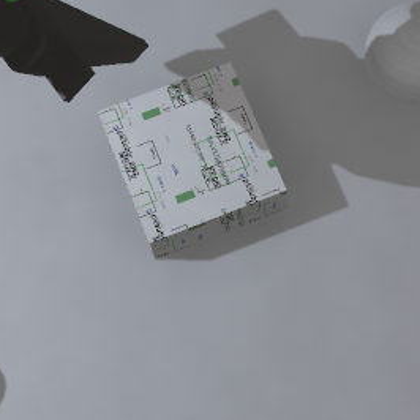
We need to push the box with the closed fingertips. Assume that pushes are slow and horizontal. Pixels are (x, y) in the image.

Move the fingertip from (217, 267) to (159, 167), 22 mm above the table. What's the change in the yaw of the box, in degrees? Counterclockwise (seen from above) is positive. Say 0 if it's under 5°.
-24
